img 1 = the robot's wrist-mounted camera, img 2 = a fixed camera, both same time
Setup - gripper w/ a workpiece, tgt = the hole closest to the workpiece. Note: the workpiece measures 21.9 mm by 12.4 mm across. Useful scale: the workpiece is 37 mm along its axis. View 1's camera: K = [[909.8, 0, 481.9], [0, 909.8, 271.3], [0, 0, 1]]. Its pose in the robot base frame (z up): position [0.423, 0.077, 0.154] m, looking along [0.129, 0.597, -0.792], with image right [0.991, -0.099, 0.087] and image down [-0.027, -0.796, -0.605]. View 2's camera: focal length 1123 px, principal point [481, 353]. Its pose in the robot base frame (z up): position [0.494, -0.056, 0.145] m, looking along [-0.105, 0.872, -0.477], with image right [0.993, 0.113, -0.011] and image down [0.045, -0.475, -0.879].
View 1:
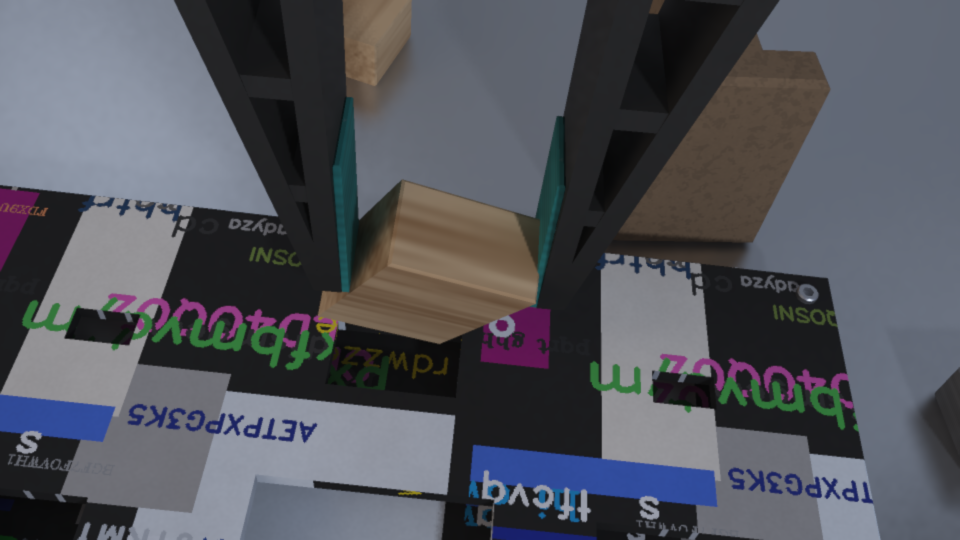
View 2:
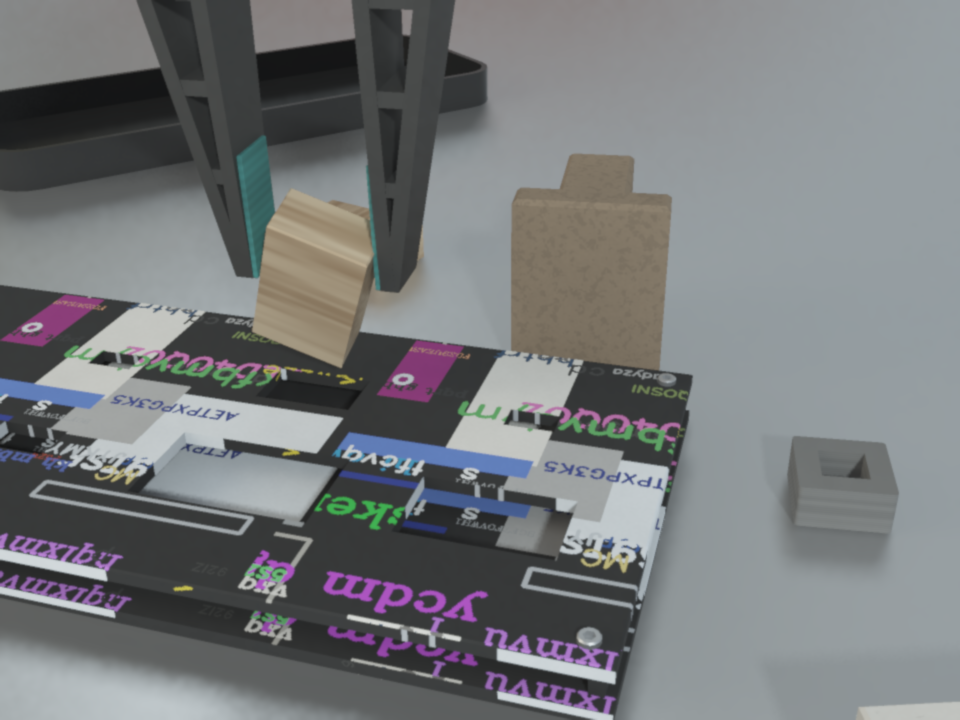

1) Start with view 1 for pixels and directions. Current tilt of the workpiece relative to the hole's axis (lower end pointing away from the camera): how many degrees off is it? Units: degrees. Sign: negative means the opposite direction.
23

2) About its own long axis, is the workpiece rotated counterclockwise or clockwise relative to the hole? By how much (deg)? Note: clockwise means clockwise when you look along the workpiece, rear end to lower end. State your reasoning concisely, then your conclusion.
Across its lower end, its midline runs from [379, 330] to [391, 262]
Matched to the hole, that would run from [378, 330] to [392, 262]
So it's rolled about 2° counterclockwise
Answer: 2° counterclockwise

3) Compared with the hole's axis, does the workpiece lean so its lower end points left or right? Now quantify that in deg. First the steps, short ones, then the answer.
Lower end at [385, 296]
30 mm back along its center line: [450, 254]
If it were straight, that would be at [385, 176]
The difference has a component of 65.3 px right
At about 6.91 px/mm, that's 65.3 / 6.91 = 9.5 mm
Its rear end leans asin(9.5 / 30) = 18° that way, so its lower end points left
Answer: 18° left

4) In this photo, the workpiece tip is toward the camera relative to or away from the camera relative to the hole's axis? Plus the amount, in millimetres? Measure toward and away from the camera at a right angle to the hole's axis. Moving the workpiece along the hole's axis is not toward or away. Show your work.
View 1: lower end at [385, 296], hole at [395, 358]
View 2: lower end at [307, 331], hole at [313, 388]
Let g be the gap along the axis, d the offset away from view 1's camera, and s the offset to the right in view 1
s ≈ -1.9 mm
In view 1 it looks 10.7 mm out along the axis: 0.53 g + 0.85 d + 0.01 s = 10.7
In view 2 it looks 13.4 mm out along the axis: 0.87 g + 0.47 d - 0.17 s = 13.4
Solving: g = 12.4 mm, d = 4.9 mm
Answer: 4.9 mm away
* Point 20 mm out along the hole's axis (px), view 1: [396, 293]
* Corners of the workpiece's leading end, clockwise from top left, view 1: [330, 246], [448, 277], [438, 344], [317, 316]
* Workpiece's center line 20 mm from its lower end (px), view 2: [317, 278]
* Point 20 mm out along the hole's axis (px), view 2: [306, 311]
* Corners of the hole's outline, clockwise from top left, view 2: [280, 368], [370, 381], [348, 410], [255, 396]
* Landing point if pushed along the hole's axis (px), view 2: [311, 377]
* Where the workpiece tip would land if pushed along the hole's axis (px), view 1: [385, 335]
